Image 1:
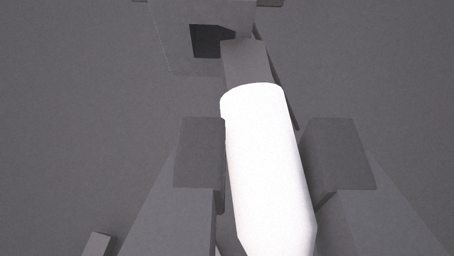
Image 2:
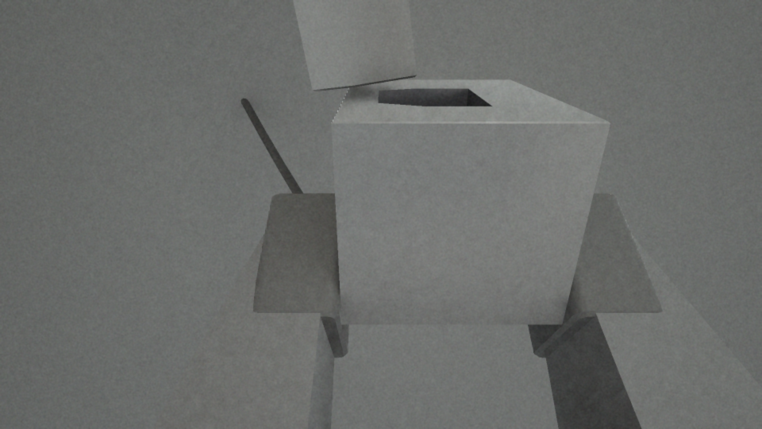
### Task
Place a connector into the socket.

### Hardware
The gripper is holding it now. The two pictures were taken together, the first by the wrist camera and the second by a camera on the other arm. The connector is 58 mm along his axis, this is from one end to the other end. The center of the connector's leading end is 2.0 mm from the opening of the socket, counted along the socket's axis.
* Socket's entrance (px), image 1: [213, 43]
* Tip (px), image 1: [241, 53]
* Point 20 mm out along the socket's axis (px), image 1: [210, 100]
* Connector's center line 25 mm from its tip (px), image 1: [255, 127]
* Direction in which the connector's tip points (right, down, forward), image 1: [-0.13, -0.92, 0.37]
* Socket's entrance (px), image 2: [428, 96]
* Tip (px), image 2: [363, 79]
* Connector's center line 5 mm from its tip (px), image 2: [357, 39]
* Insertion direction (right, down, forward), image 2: [0.00, 0.91, 0.42]
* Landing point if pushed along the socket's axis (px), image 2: [364, 93]
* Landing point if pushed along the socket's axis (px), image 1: [241, 48]

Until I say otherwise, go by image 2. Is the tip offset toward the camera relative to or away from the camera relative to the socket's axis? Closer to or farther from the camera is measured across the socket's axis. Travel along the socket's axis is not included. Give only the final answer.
Away

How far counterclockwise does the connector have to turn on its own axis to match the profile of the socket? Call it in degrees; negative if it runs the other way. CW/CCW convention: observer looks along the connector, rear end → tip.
-1.9

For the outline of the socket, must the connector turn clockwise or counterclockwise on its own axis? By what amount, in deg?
1.9 deg clockwise

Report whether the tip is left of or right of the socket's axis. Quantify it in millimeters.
8.8 mm left

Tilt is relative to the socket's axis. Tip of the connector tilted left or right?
Right

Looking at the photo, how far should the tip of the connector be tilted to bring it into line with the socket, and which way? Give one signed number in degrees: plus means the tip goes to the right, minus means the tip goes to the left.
-8.7°

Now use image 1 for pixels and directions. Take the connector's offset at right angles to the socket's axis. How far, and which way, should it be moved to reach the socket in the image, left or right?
8.7 mm left

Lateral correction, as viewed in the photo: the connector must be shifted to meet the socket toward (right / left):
Left
